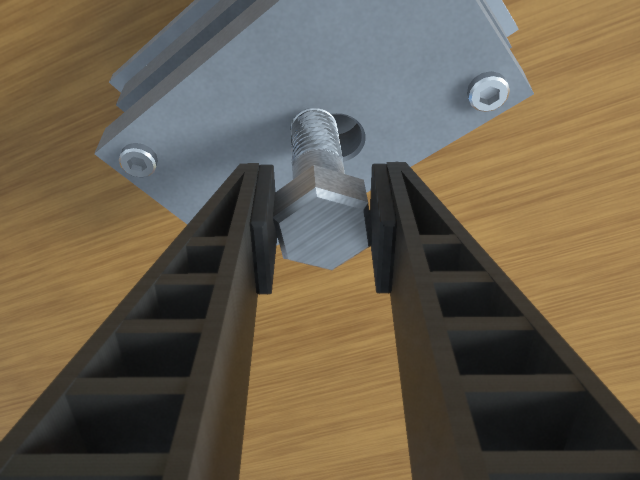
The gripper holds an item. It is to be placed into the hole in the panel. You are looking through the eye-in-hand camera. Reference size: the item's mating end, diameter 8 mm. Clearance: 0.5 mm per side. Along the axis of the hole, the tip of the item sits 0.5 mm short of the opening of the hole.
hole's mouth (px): (335, 138)
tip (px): (313, 127)
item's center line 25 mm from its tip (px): (323, 219)
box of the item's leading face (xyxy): [291, 107, 336, 147]
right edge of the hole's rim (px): (362, 138)
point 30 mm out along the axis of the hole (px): (340, 268)
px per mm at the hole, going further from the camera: 4.8
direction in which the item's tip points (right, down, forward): [-0.06, -0.64, 0.77]
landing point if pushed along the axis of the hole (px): (313, 126)
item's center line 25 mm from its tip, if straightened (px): (312, 231)

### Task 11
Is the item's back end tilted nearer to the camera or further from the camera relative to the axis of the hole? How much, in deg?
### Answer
nearer, 5°

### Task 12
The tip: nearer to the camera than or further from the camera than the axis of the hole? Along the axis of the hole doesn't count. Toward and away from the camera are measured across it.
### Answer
nearer

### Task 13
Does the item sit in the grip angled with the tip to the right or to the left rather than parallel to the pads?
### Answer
left

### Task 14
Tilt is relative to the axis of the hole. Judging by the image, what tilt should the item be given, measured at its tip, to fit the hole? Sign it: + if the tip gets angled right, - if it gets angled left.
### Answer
3°

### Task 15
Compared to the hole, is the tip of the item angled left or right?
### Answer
Left.
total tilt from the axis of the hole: 6°
